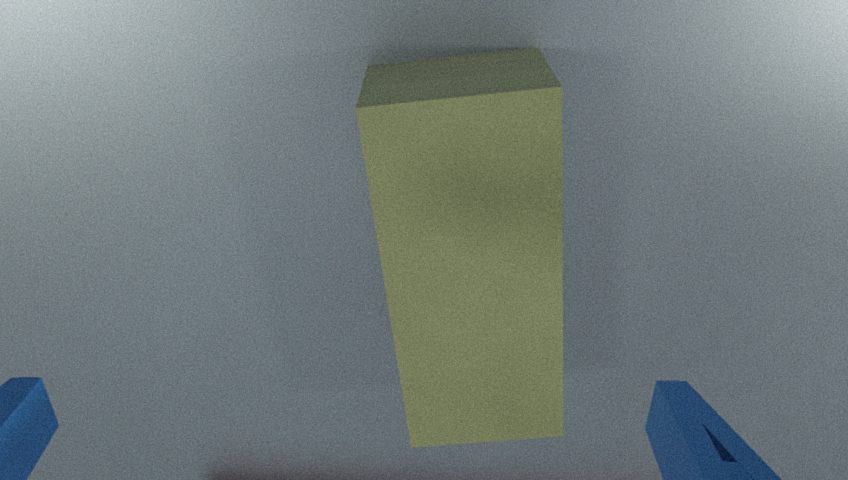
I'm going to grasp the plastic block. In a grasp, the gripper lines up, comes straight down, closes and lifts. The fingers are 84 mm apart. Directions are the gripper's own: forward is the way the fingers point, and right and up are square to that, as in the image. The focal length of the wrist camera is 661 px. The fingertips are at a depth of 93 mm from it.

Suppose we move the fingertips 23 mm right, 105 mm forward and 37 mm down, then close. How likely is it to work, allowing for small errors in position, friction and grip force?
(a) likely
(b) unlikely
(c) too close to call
a
